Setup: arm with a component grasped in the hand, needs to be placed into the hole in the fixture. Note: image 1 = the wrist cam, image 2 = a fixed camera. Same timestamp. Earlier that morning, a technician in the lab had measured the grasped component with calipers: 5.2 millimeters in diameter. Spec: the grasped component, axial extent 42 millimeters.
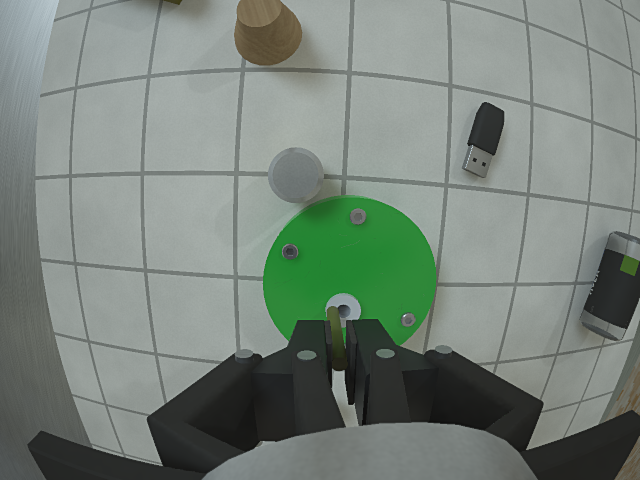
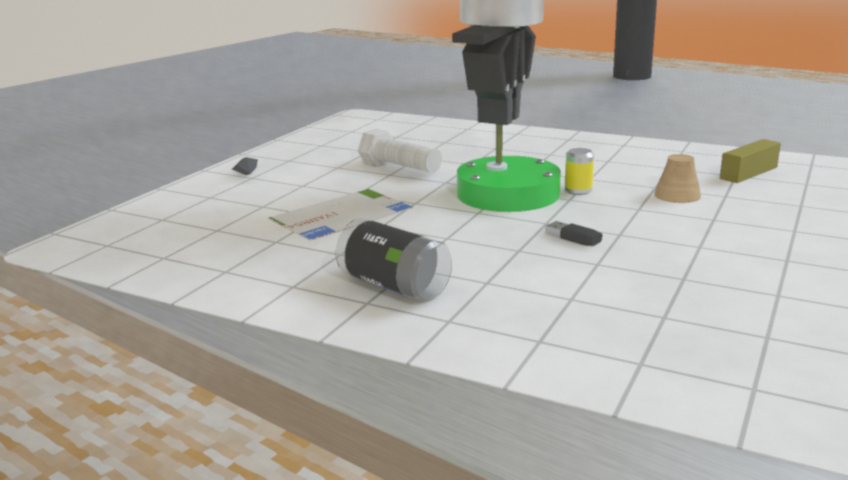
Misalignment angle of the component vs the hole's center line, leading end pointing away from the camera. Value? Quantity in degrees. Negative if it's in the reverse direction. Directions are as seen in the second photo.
0.0
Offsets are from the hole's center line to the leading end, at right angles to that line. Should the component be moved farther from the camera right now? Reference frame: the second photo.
No
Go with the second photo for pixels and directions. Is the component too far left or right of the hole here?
right
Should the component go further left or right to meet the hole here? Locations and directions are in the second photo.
left
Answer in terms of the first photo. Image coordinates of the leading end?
(332, 311)
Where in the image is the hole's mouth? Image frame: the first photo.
(343, 311)
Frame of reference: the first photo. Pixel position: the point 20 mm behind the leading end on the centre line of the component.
(335, 332)
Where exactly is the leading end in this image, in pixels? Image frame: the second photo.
(499, 162)
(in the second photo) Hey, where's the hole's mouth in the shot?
(496, 164)
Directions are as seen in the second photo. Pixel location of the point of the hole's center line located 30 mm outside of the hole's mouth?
(496, 124)
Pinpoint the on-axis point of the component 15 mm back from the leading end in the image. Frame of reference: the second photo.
(499, 142)
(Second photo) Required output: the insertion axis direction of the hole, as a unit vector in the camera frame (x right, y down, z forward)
[0.03, 0.92, 0.39]
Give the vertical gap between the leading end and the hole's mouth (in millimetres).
0 mm
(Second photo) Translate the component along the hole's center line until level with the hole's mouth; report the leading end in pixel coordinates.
(499, 162)
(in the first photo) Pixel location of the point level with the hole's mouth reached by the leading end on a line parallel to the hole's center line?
(332, 311)
